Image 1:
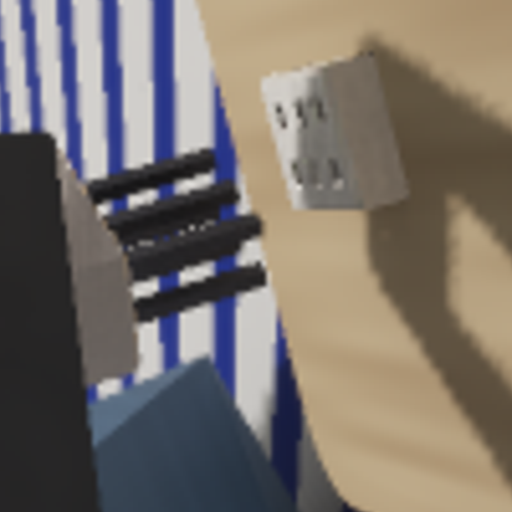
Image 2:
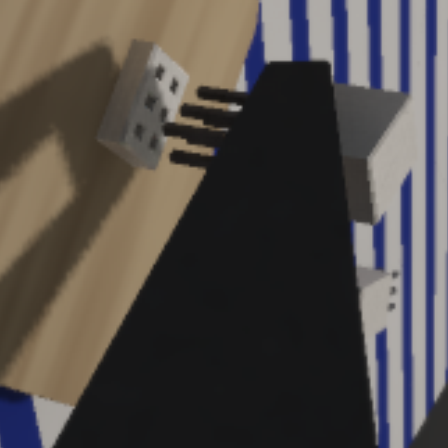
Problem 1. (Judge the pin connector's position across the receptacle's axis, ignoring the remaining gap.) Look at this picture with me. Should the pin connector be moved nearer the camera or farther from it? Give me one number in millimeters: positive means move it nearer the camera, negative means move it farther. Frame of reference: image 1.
-1.9 mm
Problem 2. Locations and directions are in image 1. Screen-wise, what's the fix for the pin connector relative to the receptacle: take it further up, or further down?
Take it further up on the screen.
